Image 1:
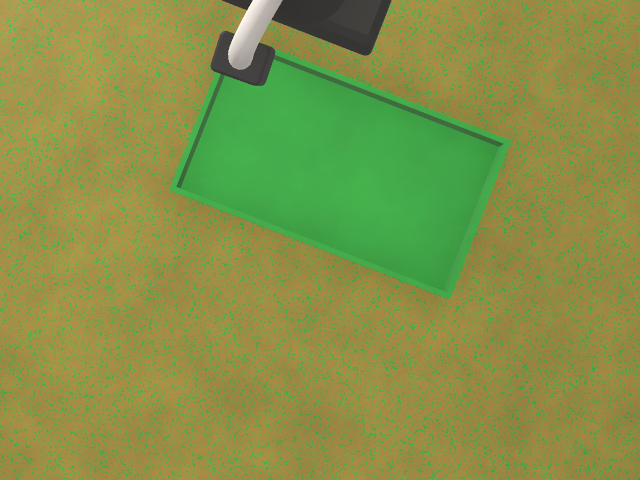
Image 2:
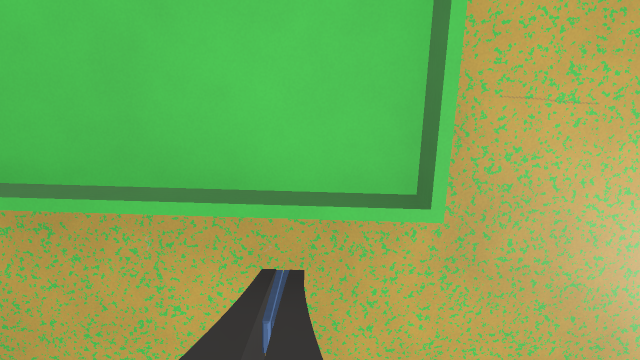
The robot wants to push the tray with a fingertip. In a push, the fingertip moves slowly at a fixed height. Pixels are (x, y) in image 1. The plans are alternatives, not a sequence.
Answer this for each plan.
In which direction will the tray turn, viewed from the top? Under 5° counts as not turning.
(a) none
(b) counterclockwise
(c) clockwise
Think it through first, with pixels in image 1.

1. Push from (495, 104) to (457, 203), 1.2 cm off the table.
Center of mass: (339, 167)
Looking along the push, its line passes 8.9 cm left of the center of mass.
Pushing on the left turns it clockwise.
Answer: c

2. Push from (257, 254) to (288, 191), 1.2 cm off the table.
Center of mass: (339, 167)
Looking along the push, its line passes 2.5 cm left of the center of mass.
Pushing on the left turns it clockwise.
Answer: c

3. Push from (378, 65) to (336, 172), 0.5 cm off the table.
Center of mass: (339, 167)
Looking along the push, its line passes 0.1 cm right of the center of mass.
That leaves almost no lever to turn it.
Answer: a

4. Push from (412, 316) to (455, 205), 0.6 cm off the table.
Center of mass: (339, 167)
Looking along the push, its line passes 8.8 cm right of the center of mass.
Pushing on the right turns it counterclockwise.
Answer: b

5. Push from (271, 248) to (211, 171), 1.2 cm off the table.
Center of mass: (339, 167)
Looking along the push, its line passes 7.5 cm left of the center of mass.
Pushing on the left turns it clockwise.
Answer: c

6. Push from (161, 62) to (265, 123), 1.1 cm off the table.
Center of mass: (339, 167)
The line of the push goes through the center of mass.
That leaves almost no lever to turn it.
Answer: a
